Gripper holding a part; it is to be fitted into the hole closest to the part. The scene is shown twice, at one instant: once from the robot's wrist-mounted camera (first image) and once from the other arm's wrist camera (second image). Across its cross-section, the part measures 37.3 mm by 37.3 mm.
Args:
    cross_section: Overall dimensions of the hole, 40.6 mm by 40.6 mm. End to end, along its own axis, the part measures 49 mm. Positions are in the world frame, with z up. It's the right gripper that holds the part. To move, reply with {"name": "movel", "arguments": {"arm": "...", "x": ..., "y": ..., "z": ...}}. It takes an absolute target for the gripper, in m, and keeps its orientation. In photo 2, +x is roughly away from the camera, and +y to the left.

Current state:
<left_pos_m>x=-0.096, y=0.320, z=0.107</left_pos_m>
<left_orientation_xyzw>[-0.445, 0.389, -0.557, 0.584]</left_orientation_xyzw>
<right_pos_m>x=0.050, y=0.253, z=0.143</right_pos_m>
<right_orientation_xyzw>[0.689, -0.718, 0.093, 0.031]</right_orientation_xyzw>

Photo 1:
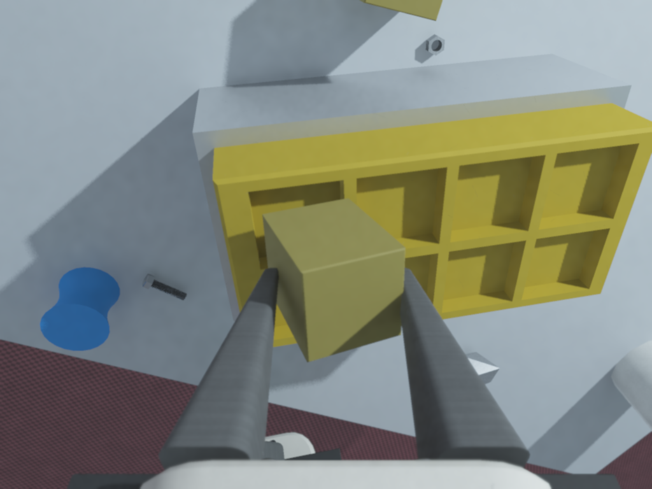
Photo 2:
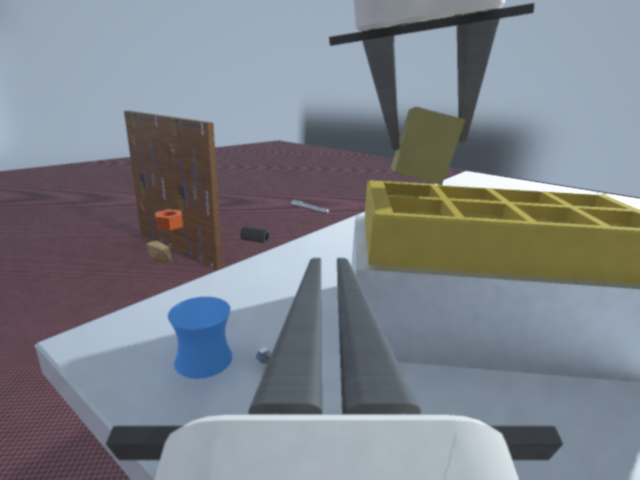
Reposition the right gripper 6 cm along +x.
{"name": "movel", "arguments": {"arm": "right", "x": 0.110, "y": 0.253, "z": 0.143}}
